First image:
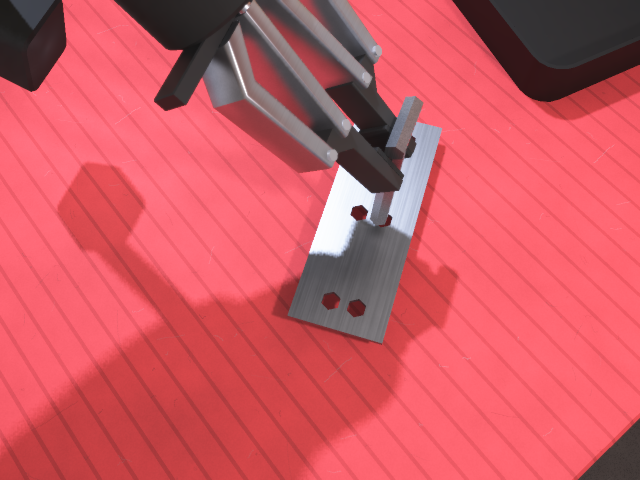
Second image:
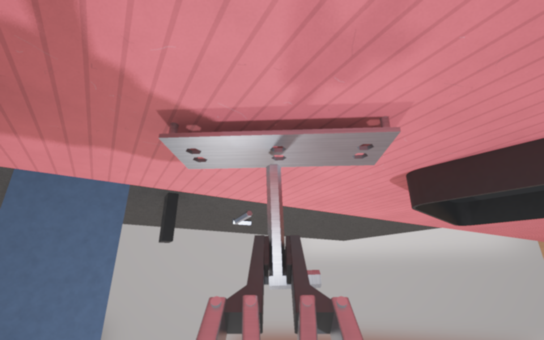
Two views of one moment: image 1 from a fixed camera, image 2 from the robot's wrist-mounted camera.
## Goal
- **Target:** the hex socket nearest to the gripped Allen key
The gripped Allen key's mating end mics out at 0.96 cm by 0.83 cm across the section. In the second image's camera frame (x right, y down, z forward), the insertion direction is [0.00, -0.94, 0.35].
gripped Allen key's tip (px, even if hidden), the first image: (378, 218)
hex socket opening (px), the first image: (383, 219)
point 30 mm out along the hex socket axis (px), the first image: (387, 192)
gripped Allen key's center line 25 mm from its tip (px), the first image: (384, 194)
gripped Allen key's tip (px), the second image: (273, 165)
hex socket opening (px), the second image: (278, 157)
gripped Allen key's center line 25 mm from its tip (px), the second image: (274, 204)
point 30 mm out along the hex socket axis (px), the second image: (279, 202)
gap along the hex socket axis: 0.0064 m
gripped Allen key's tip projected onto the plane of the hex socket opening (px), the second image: (273, 156)
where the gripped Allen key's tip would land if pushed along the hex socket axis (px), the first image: (377, 223)
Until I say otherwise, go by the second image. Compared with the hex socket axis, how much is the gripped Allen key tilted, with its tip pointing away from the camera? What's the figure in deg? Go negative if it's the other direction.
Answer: -3
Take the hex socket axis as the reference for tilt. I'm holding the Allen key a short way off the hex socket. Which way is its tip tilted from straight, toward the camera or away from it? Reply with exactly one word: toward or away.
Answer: toward
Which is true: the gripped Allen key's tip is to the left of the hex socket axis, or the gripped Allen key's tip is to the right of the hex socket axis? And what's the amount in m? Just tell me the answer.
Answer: 0.0036 m left
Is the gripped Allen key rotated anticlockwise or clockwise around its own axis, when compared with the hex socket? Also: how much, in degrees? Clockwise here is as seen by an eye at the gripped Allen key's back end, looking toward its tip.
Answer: 3° clockwise
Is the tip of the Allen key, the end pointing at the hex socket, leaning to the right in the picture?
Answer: No
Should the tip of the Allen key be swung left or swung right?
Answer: It should be swung right.
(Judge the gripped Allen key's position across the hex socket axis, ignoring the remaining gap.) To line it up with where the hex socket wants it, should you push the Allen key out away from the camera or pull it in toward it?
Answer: Push out
